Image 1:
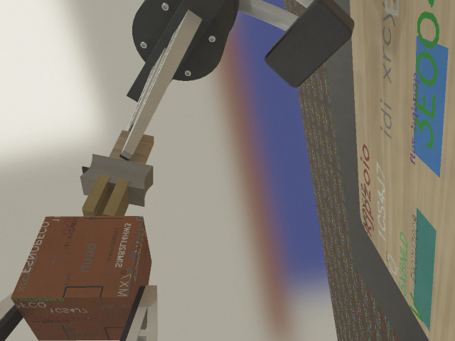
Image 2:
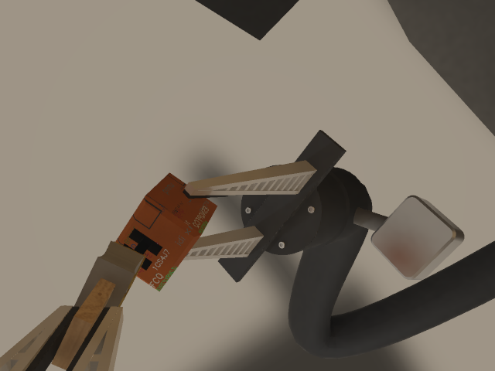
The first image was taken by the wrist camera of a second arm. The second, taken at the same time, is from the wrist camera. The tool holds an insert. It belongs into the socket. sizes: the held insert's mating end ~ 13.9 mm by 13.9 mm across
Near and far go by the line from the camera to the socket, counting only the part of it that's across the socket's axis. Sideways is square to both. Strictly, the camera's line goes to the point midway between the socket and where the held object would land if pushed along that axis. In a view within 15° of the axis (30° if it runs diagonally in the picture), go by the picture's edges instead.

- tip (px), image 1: (99,222)
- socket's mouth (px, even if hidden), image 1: (95,241)
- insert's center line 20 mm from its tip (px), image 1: (115,187)
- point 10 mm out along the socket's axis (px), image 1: (100,222)
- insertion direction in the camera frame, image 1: [0.01, 0.67, -0.75]
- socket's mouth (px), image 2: (140,249)
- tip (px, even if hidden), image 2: (123,262)
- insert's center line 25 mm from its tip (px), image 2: (104,292)
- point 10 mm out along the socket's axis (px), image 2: (131,260)
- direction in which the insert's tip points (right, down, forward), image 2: [-0.02, -0.23, 0.97]
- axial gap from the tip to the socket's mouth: 11.9 mm
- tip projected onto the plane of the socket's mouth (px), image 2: (134,249)
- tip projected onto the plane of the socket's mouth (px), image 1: (92,245)

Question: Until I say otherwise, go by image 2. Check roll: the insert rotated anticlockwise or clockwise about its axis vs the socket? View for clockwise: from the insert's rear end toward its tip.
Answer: anticlockwise

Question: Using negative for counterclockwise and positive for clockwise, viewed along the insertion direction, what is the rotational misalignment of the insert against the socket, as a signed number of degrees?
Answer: -7°

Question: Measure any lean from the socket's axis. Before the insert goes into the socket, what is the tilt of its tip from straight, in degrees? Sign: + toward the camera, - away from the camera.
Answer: -9°

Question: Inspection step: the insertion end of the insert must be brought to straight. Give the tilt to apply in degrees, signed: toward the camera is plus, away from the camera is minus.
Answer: 9°

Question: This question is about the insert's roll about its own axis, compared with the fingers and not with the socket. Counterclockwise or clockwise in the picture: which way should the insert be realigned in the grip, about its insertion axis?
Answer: counterclockwise

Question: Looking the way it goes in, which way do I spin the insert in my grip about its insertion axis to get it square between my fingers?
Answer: Counterclockwise

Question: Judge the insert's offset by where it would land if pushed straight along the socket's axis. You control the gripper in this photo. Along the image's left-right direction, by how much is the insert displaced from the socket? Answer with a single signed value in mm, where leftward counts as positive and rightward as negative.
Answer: +2.0 mm
